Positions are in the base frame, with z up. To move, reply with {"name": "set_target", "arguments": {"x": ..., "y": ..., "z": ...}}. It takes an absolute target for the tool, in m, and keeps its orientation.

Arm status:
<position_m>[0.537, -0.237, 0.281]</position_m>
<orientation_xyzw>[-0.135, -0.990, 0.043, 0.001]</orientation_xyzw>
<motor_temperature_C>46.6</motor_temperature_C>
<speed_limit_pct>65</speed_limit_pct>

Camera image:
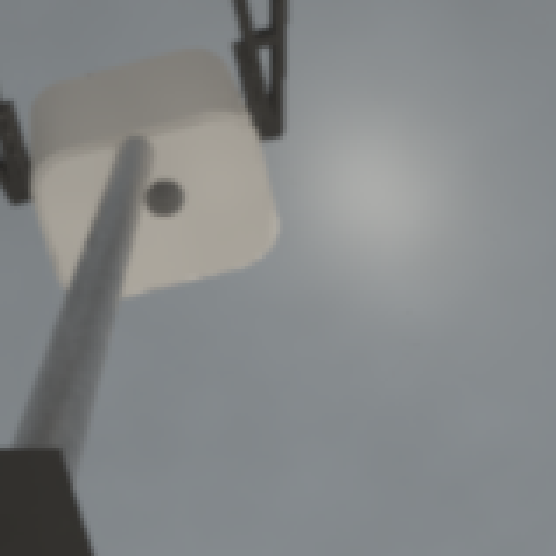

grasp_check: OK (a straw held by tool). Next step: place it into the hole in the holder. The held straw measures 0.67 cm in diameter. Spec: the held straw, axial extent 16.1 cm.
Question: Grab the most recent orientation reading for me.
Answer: [-0.135, -0.990, 0.043, 0.001]
